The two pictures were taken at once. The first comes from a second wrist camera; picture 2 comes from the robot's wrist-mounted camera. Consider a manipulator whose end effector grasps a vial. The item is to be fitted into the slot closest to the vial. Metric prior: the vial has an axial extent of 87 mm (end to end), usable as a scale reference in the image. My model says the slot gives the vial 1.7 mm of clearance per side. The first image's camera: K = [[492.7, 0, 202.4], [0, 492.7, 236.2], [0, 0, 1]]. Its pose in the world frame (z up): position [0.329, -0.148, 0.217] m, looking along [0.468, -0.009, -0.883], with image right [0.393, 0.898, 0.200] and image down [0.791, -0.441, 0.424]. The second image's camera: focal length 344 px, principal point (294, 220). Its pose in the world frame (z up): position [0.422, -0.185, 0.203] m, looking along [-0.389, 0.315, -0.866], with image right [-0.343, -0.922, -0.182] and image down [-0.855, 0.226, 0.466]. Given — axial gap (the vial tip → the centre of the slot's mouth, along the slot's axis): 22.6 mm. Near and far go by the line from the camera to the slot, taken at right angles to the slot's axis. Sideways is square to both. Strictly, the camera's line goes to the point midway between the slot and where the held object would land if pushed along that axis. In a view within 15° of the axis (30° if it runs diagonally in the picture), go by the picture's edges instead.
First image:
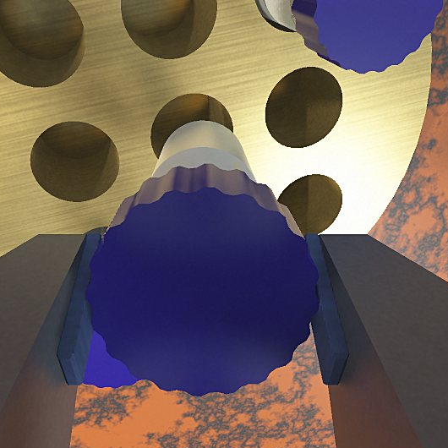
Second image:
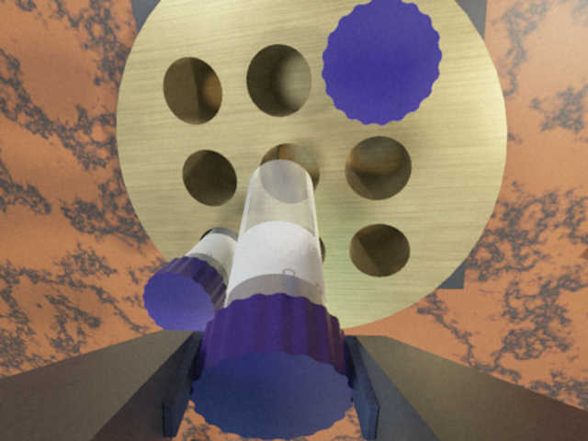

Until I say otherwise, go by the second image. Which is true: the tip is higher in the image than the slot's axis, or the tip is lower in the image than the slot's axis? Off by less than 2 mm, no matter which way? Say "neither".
neither
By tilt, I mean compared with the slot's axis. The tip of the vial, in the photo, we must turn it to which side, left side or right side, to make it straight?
right
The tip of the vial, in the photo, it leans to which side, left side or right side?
left
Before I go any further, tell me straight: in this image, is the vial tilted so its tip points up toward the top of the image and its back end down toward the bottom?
Yes
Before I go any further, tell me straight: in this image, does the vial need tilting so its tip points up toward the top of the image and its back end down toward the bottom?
No
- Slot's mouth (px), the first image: (192, 135)
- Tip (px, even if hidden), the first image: (202, 162)
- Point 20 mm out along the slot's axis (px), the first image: (205, 158)
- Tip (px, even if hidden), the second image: (280, 187)
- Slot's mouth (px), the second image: (288, 174)
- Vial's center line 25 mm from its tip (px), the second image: (279, 222)
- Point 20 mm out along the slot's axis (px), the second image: (278, 186)
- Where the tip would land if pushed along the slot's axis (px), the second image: (292, 174)
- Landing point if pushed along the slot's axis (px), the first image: (188, 136)
